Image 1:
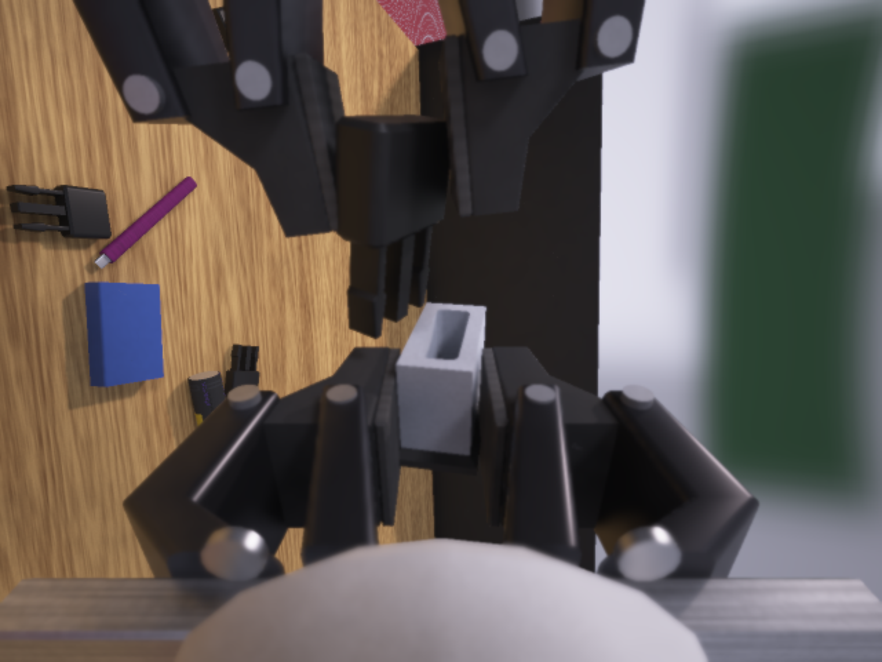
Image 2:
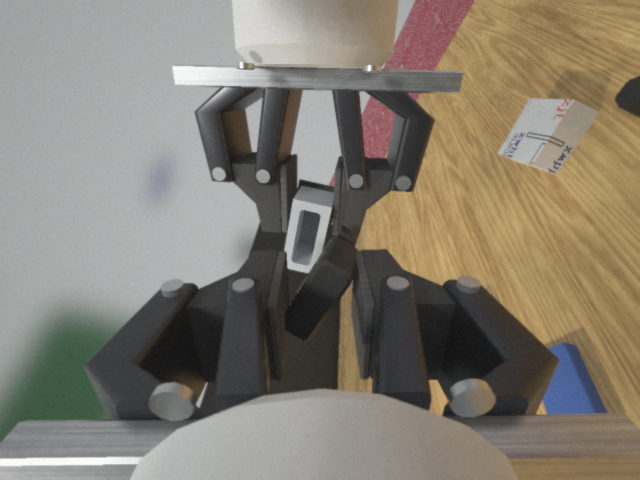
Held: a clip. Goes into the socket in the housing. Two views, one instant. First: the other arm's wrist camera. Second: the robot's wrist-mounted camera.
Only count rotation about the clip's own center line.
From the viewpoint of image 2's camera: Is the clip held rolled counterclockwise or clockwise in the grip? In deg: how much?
Clockwise, 30°
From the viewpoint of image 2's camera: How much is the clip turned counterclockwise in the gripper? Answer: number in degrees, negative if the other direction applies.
-30
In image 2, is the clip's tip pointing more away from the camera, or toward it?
Away
